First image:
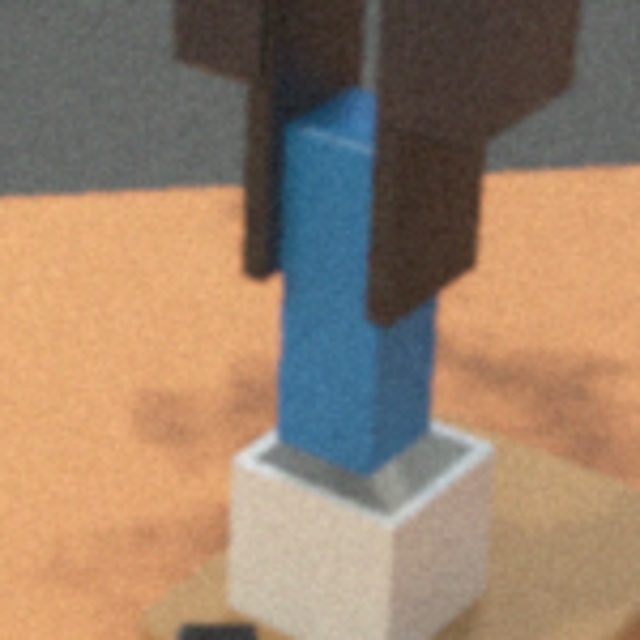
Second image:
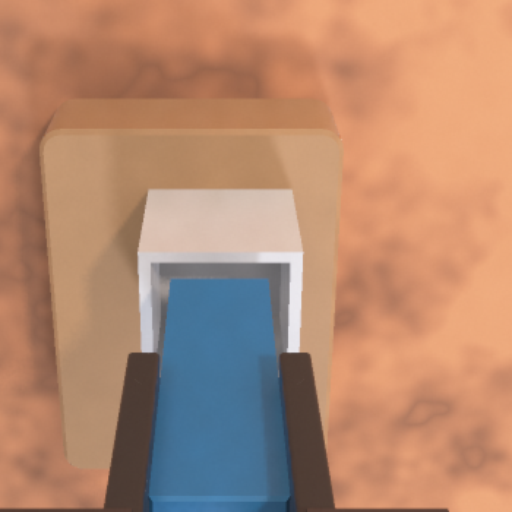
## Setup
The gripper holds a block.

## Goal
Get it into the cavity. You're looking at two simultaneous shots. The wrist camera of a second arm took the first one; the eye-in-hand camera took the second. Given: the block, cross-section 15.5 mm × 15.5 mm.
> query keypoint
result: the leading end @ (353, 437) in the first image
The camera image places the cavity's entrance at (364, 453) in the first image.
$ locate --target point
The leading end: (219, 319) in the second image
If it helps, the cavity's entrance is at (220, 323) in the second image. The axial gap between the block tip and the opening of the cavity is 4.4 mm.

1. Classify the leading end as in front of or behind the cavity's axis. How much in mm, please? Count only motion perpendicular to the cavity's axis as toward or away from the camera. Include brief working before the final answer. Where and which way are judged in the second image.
The second image: leading end at (219, 319), cavity at (220, 323)
The first image: leading end at (353, 437), cavity at (364, 453)
Let g be the gap along the axis, d the offset away from the second image's camera, and s the offset to the right in the second image
s ≈ -0.2 mm
In the second image it looks -0.6 mm out along the axis: 0.54 g + 0.84 d = -0.6
In the first image it looks 2.1 mm out along the axis: 0.85 g + 0.45 d + 0.28 s = 2.1
Solving: g = 4.4 mm, d = -3.6 mm
So: In front, 3.6 mm
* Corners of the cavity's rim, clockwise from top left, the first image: (251, 459), (342, 394), (476, 447), (389, 517)
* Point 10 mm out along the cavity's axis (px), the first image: (368, 392)
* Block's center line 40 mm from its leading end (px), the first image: (366, 181)
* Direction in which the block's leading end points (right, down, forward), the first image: [0.01, 0.91, 0.42]
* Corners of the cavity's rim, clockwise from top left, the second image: (150, 262), (290, 262), (286, 379), (154, 379)
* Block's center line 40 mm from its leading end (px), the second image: (219, 495)
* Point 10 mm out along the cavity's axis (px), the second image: (220, 357)
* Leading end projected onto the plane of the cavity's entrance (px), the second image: (219, 304)
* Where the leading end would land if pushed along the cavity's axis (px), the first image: (351, 464)
